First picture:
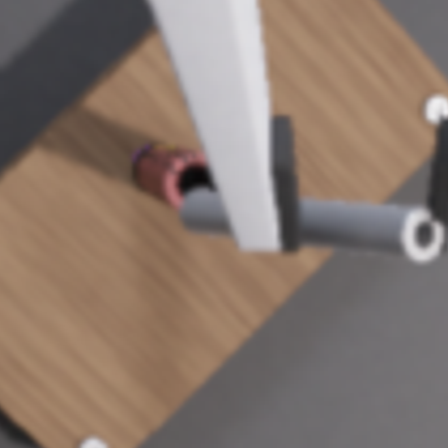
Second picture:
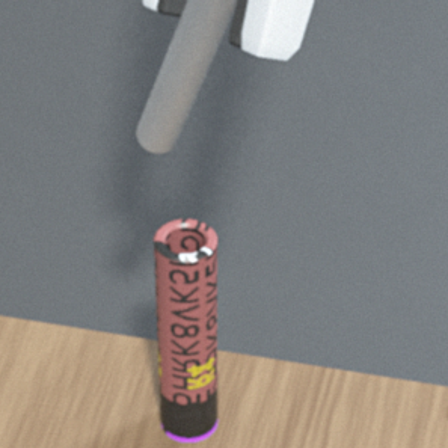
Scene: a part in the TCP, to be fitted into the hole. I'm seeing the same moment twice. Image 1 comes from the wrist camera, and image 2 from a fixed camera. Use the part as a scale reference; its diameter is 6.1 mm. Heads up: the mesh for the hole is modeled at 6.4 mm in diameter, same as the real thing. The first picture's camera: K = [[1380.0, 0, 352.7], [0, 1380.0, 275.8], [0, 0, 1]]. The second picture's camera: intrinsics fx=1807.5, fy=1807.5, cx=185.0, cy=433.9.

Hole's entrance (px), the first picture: (196, 184)
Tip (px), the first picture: (197, 212)
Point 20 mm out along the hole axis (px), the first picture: (220, 192)
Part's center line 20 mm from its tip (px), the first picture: (287, 221)
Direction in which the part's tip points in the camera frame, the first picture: [-0.66, -0.09, 0.75]
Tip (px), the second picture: (156, 135)
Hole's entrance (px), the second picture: (185, 238)
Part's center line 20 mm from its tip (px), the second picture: (187, 61)
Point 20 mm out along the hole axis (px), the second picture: (183, 135)
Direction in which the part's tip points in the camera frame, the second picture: [-0.22, 0.35, 0.91]
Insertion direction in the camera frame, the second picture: [0.01, 0.67, 0.74]
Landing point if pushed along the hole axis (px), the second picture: (160, 234)
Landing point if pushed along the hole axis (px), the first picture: (176, 201)
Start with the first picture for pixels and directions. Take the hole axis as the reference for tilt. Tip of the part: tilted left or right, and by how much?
Left by 25.1°
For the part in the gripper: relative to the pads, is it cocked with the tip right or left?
Left
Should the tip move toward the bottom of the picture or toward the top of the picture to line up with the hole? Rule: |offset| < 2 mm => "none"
Up
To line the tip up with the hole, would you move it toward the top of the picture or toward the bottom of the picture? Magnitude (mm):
Up, 2.7 mm
